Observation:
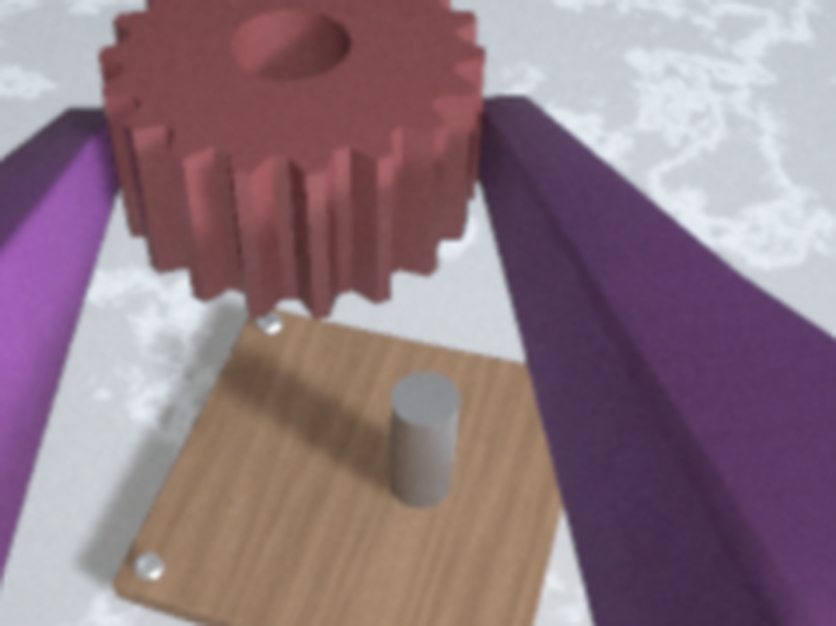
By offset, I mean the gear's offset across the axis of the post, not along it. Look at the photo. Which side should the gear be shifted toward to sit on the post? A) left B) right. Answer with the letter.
B
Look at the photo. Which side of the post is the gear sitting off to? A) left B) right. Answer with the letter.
A
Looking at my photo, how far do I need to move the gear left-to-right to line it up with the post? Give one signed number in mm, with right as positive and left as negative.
+18.5 mm
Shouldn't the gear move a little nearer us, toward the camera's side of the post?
No
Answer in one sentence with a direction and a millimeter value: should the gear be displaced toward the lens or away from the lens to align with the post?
It should be displaced 15.4 mm away from the lens.
